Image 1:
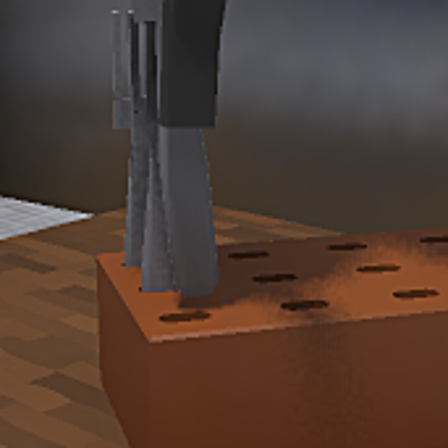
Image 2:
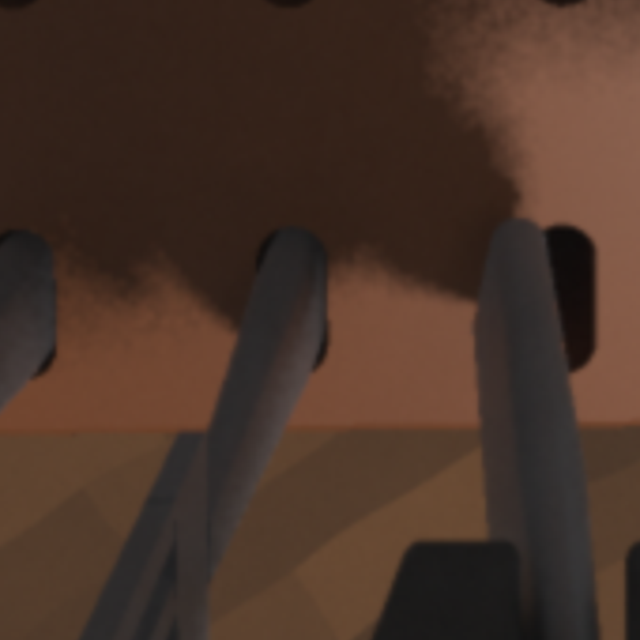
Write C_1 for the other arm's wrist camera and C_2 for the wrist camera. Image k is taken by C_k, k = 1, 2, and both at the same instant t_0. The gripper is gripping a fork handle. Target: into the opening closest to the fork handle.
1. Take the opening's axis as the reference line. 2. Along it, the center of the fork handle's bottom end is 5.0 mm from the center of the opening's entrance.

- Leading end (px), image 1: [197, 293]
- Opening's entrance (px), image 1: [185, 317]
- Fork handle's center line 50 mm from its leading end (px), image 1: [180, 136]
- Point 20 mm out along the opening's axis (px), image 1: [184, 253]
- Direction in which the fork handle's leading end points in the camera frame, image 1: [0.08, 0.90, 0.43]
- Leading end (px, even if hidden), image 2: [506, 264]
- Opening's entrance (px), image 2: [562, 299]
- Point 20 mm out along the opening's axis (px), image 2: [566, 382]
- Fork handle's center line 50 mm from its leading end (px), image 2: [547, 600]
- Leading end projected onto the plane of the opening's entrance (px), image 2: [507, 247]
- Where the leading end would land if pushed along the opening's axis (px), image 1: [197, 309]
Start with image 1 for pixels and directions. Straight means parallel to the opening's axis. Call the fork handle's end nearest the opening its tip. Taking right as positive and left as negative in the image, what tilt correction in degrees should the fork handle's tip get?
-5.7°
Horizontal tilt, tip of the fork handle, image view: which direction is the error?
Right
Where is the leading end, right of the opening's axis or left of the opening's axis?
Right
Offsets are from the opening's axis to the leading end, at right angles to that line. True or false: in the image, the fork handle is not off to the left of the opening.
True
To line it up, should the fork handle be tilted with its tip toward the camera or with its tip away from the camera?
Tilt it 5.9° with its tip toward the camera.
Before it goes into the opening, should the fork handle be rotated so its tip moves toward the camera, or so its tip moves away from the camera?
It should be rotated so its tip moves toward the camera.
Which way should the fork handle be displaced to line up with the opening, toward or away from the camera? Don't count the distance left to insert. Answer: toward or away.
toward
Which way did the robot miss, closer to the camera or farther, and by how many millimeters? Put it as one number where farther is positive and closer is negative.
+7.0 mm
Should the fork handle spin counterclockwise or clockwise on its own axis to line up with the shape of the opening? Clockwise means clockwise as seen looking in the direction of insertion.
Counterclockwise
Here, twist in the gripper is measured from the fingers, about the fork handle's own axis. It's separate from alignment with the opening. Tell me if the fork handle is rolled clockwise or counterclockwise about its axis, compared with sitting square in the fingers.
Clockwise
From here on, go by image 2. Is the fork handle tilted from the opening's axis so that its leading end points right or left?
Left
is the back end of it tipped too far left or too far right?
right
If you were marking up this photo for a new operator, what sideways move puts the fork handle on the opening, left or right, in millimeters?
Right, 5.7 mm
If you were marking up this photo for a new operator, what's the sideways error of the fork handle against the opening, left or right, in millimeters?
Left, 5.7 mm
